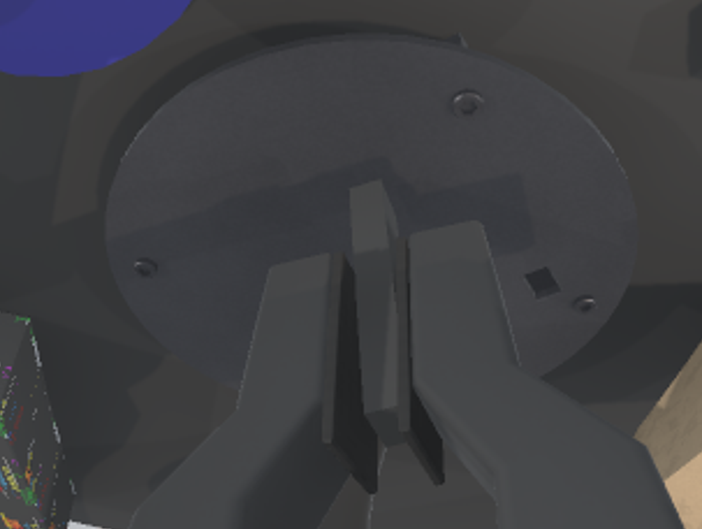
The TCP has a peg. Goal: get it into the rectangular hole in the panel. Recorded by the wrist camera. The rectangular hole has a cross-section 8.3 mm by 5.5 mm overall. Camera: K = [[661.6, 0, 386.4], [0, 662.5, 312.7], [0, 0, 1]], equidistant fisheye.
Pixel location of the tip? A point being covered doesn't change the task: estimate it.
(373, 202)

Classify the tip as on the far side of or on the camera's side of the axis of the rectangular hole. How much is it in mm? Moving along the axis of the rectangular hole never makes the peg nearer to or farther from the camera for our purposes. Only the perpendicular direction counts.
30 mm to the camera's side

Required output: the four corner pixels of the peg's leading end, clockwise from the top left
(349, 188), (380, 179), (395, 216), (365, 225)

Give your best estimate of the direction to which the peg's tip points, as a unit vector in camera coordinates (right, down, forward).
[-0.08, -0.73, 0.67]

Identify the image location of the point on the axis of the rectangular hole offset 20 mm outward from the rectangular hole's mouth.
(557, 370)

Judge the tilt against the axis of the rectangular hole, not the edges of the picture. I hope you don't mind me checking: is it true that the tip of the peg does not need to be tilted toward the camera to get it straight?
No

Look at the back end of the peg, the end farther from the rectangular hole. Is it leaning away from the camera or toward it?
Toward it

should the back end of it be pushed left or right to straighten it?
left

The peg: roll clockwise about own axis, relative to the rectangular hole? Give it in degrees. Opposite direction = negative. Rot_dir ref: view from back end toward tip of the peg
13.5

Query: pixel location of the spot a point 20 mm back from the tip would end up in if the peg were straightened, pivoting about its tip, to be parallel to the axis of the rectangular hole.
(371, 299)

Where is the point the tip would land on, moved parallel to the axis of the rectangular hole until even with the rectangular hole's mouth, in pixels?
(373, 185)

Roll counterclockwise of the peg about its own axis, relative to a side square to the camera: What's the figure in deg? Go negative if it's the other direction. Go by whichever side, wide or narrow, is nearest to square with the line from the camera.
14.0

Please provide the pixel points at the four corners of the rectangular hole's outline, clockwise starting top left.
(521, 277), (547, 267), (561, 292), (536, 301)

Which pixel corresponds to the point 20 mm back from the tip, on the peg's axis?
(382, 291)

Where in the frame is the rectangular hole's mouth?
(541, 285)
